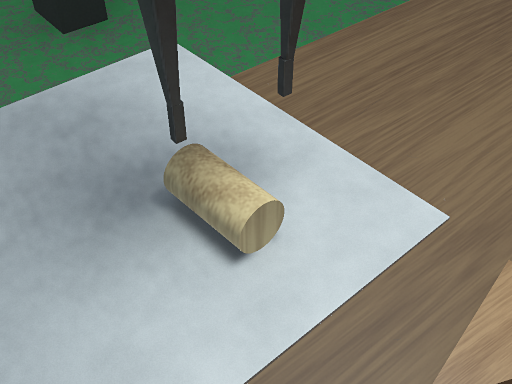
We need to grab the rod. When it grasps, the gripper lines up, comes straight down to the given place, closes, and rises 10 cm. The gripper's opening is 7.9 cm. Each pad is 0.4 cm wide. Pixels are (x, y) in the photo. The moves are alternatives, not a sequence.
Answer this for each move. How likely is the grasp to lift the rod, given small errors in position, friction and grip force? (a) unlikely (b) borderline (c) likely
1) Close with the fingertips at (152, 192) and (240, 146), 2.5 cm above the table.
c
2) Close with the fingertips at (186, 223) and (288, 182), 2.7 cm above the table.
b
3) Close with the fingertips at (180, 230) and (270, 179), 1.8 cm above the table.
c
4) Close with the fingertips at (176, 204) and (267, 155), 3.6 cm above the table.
a
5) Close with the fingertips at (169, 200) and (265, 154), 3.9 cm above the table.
a
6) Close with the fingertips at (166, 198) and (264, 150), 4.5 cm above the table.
a
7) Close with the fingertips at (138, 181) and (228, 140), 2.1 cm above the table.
a
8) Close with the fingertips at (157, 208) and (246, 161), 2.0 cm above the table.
c
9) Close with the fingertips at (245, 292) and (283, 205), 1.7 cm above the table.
a
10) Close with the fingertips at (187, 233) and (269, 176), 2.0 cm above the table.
c
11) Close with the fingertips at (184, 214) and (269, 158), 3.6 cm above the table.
a
